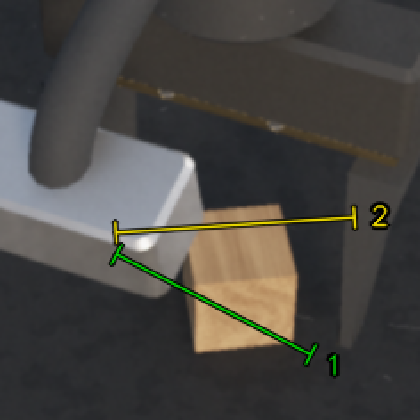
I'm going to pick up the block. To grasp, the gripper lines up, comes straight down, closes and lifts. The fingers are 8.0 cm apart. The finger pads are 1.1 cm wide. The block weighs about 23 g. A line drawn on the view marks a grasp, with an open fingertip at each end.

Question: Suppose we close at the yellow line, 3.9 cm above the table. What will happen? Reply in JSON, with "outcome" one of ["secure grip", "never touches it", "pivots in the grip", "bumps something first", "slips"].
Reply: {"outcome": "never touches it"}
